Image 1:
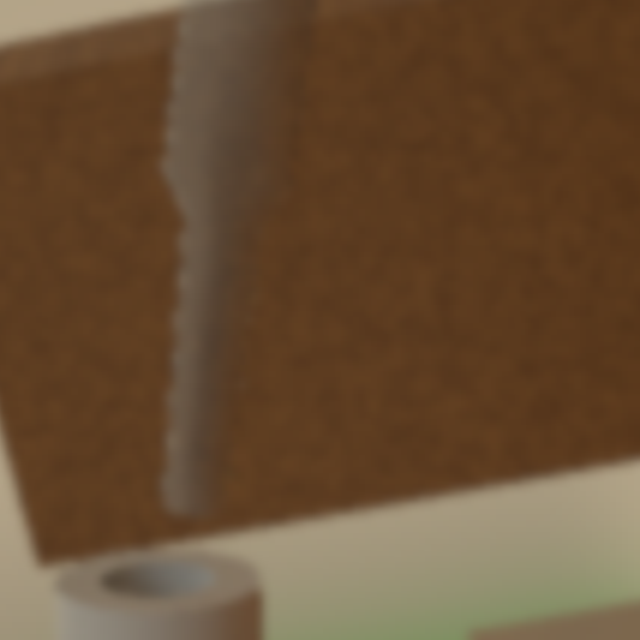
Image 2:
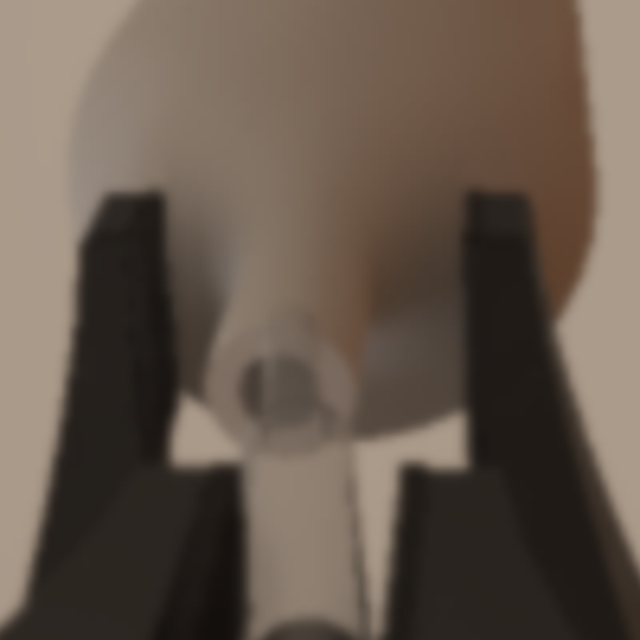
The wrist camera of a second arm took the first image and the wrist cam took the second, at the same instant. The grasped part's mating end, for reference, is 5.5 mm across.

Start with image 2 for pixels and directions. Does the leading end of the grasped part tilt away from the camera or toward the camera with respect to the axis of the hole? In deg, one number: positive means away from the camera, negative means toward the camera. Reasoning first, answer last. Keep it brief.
Leading end at x=292, y=326
30 mm back along its center line: x=298, y=484
If it were straight, that would be at x=251, y=485
The difference has a component of 11.6 px toward the camera
At about 11.23 px/mm, that's 11.6 / 11.23 = 1.0 mm
Its back end leans asin(1.0 / 30) = 2° that way, so its leading end points away from the camera
Answer: +2

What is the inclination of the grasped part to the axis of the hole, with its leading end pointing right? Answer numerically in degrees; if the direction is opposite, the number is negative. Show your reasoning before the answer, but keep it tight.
Leading end at x=292, y=326
30 mm back along its center line: x=298, y=484
If it were straight, that would be at x=251, y=485
The difference has a component of 45.1 px right
At about 13.02 px/mm, that's 45.1 / 13.02 = 3.5 mm
Its back end leans asin(3.5 / 30) = 7° that way, so its leading end points left
Answer: -7

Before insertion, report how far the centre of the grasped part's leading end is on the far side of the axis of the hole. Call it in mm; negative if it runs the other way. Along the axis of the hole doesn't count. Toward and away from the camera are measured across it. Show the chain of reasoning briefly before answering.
Image 2: leading end at x=292, y=326, hole at x=279, y=392
Image 1: leading end at x=194, y=507, hole at x=158, y=579
Let g be the gap along the axis, d the offset away from image 2's camera, and s the offset to the right in image 2
s ≈ -0.4 mm
In image 2 it looks -6.1 mm out along the axis: 0.45 g + 0.89 d = -6.1
In image 1 it looks 5.1 mm out along the axis: 0.95 g - 0.28 d - 0.12 s = 5.1
Solving: g = 2.9 mm, d = -8.3 mm
Answer: -8.3
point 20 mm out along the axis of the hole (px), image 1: x=150, y=289
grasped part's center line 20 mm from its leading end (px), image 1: x=222, y=232
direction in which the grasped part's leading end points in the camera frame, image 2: [-0.12, -0.28, 0.95]
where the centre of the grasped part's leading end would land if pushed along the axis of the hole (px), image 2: x=295, y=313
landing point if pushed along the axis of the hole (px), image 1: x=195, y=544

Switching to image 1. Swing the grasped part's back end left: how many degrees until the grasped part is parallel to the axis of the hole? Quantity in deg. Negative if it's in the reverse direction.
+7

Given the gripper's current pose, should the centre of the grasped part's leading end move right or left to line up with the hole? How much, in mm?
2.7 mm left

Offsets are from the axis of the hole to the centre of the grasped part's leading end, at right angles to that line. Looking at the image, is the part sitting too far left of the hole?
No

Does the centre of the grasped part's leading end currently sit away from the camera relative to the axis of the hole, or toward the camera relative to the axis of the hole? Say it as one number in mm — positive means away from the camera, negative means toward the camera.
+7.9
